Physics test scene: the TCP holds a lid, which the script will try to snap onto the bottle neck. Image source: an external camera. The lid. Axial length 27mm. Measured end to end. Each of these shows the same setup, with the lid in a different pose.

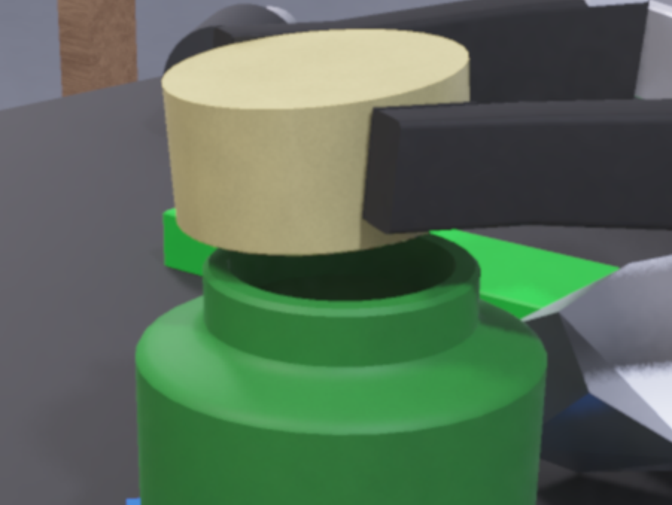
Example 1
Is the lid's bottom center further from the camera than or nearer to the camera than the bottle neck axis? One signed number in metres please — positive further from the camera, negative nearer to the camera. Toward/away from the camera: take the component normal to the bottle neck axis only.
0.0076
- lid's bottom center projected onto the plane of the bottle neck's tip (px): [322, 249]

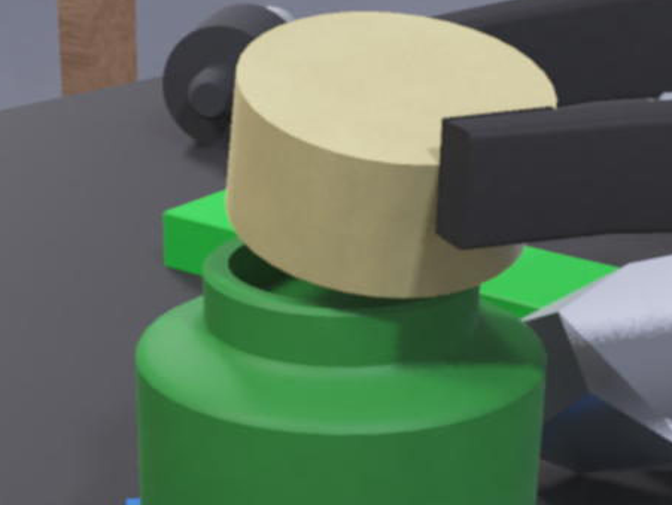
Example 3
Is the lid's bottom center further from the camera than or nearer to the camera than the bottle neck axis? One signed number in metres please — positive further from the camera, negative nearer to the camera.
-0.0016
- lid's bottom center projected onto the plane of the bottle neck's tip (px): [375, 265]

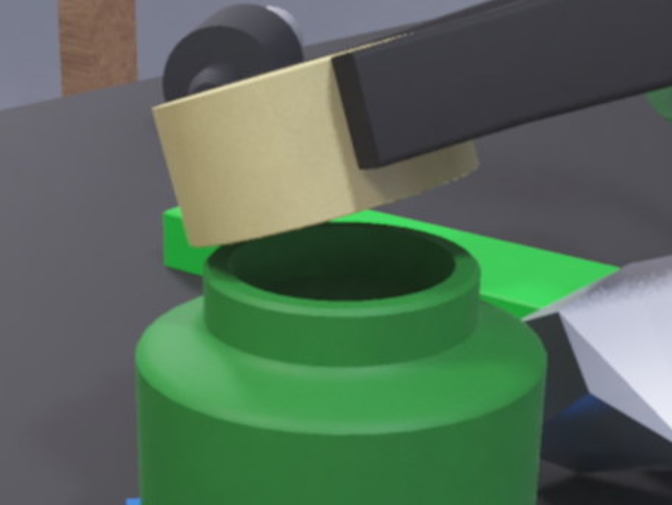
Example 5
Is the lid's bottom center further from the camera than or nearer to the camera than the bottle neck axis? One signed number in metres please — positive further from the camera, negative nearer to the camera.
0.0054
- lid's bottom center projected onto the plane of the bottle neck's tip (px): [331, 253]

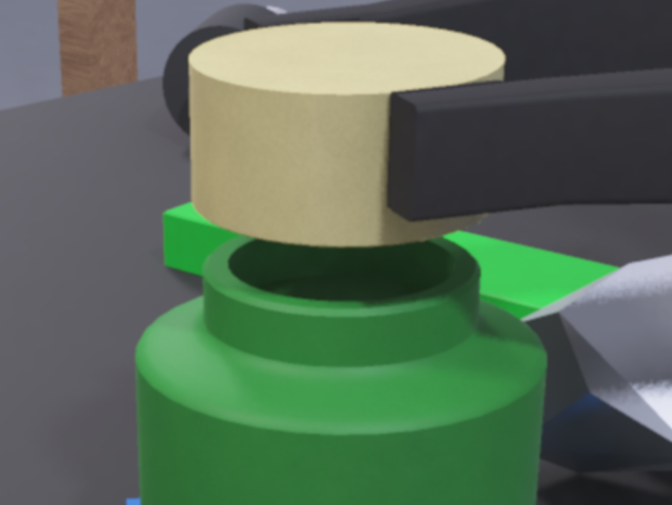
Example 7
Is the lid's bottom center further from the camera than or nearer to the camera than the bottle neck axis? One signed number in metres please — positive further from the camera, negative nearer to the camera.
0.0000
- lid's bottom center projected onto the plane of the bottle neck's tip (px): [341, 262]
